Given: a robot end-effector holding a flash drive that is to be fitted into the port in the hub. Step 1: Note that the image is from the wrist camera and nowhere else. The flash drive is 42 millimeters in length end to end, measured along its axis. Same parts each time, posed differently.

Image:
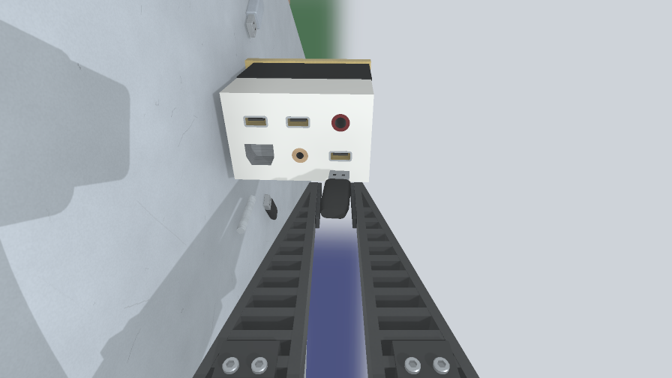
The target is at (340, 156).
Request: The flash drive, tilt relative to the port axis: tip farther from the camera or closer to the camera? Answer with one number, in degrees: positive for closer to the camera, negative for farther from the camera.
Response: 0
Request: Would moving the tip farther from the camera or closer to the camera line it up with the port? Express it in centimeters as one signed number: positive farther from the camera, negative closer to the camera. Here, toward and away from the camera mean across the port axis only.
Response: -0.57
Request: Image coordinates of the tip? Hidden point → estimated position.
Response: (339, 173)
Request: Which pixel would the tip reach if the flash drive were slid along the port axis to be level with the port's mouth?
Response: (340, 164)
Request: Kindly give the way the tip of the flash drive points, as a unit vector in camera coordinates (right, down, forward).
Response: [0.09, -0.52, 0.85]

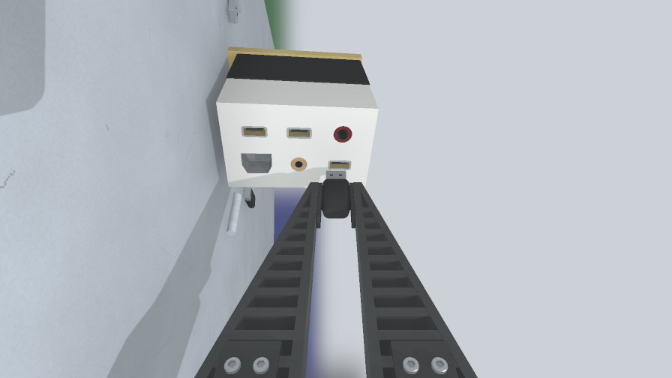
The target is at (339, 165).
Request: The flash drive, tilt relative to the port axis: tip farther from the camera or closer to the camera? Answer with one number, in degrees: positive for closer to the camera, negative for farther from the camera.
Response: -8
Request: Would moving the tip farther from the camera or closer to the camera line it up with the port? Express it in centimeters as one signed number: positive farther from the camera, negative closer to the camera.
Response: +0.06
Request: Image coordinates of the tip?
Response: (335, 173)
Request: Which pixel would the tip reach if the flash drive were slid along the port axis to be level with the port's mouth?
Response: (334, 165)
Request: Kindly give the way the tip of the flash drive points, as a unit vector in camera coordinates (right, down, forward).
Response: [0.00, -0.52, 0.85]

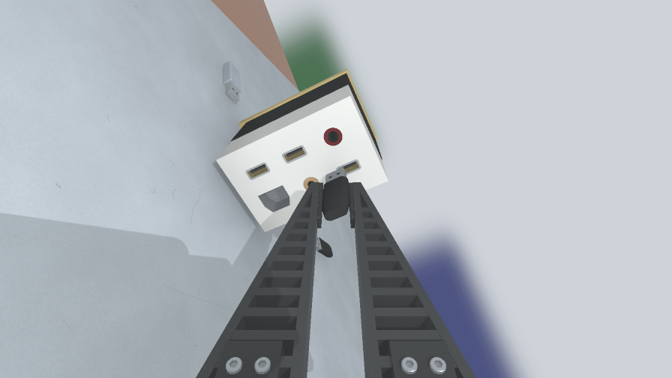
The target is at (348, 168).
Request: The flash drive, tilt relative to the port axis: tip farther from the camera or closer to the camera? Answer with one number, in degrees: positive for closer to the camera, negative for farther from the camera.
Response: +5
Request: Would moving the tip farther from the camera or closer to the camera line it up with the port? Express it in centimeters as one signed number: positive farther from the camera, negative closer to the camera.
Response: -0.23
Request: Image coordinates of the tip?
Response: (336, 173)
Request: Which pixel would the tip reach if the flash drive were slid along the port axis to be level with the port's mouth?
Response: (335, 172)
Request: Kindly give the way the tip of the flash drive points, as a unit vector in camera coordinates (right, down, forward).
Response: [0.00, -0.52, 0.85]

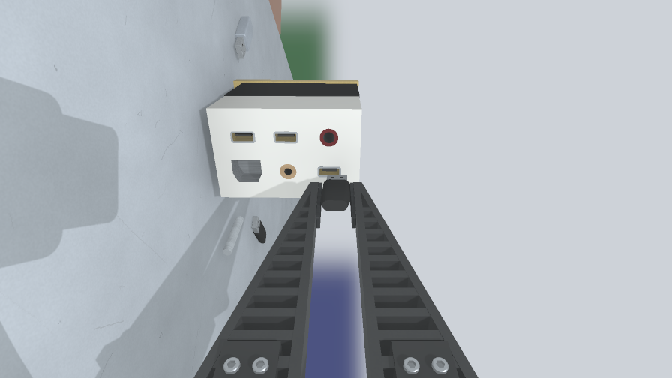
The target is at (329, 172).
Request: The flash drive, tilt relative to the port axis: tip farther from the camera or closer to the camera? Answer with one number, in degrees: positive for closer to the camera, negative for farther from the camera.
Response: -5
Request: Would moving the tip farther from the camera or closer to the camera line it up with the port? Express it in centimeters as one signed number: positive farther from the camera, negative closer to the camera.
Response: -0.19
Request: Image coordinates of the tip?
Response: (337, 178)
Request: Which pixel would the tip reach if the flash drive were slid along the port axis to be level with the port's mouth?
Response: (337, 175)
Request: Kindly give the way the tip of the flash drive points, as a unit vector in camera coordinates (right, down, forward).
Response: [0.03, -0.36, 0.93]

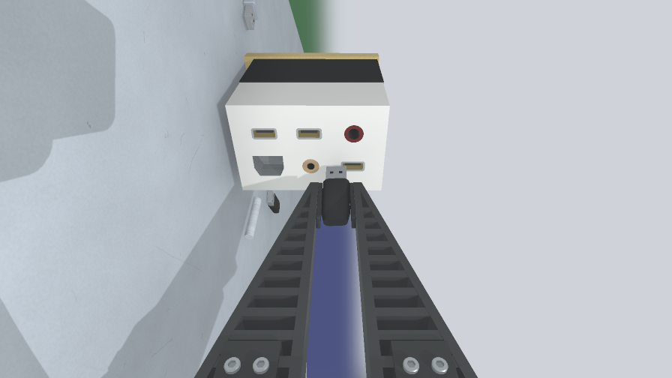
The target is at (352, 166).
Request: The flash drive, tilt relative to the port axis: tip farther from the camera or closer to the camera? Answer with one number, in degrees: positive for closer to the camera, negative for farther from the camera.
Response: +7
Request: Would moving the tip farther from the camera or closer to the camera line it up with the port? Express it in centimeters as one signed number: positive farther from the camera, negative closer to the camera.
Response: +0.06
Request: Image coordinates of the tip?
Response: (336, 168)
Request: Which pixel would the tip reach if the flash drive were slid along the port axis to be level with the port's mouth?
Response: (336, 166)
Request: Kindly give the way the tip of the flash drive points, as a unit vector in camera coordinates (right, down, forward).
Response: [0.01, -0.70, 0.72]

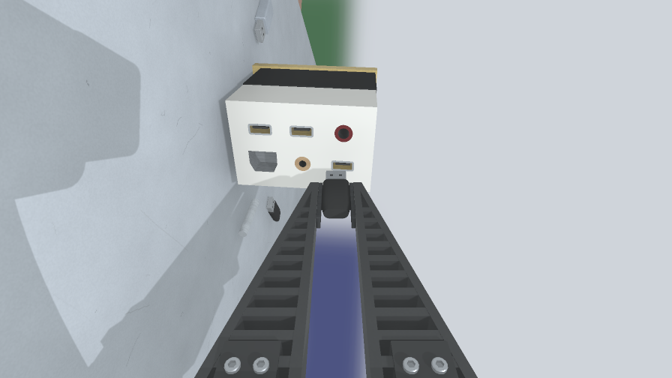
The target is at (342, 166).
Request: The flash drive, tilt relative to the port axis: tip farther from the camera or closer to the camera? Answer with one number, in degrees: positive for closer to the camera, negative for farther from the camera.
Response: -1
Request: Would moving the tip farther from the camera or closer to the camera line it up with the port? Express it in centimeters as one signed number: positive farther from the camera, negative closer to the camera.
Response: +0.01
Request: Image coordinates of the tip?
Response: (335, 173)
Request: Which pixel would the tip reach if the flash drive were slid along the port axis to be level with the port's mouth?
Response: (337, 165)
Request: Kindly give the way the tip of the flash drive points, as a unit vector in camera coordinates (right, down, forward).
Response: [0.00, -0.52, 0.85]

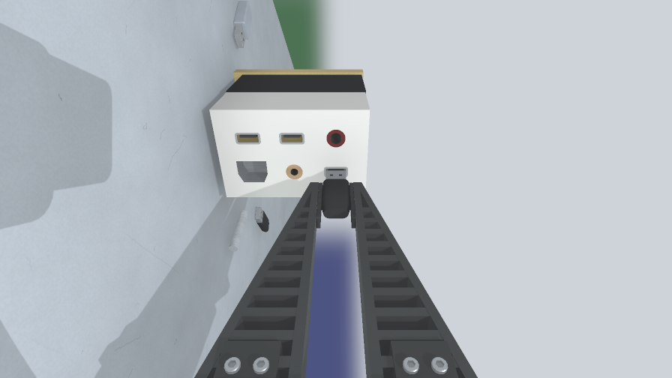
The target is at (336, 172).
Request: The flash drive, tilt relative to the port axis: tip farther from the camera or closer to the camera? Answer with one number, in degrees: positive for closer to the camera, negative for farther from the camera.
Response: 0
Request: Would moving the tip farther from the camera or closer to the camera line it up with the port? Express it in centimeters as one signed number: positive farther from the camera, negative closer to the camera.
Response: 0.00
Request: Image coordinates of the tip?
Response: (336, 173)
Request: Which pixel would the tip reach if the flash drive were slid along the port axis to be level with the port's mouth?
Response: (336, 172)
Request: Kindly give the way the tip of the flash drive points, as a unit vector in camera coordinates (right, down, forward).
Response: [0.00, -0.52, 0.85]
